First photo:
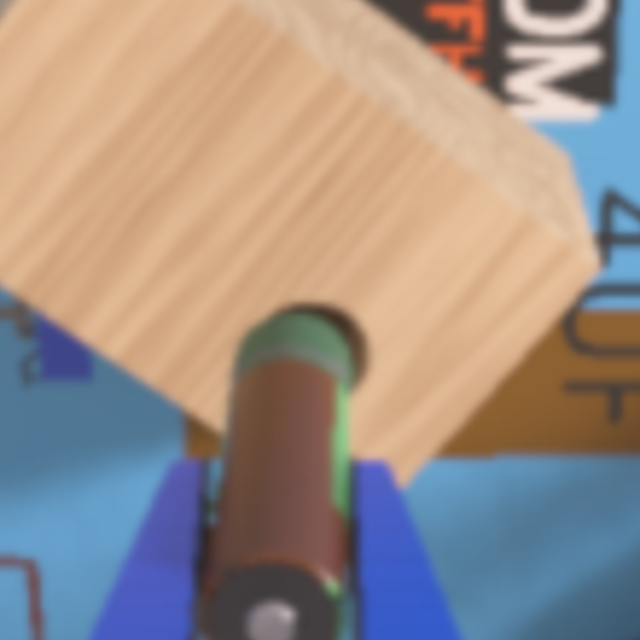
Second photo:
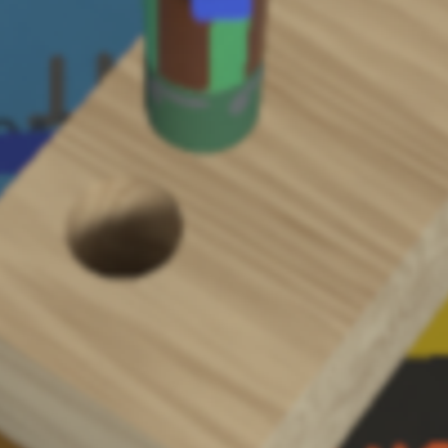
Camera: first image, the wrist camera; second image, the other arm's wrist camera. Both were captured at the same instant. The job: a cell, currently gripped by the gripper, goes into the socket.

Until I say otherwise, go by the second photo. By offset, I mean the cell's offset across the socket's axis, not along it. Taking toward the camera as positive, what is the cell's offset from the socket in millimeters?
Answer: -1 mm
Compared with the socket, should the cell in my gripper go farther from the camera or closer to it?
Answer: It should go closer to the camera.
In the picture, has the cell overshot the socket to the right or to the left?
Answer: It has overshot to the right.
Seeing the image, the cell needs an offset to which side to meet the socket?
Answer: The left
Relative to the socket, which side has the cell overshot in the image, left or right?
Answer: Right
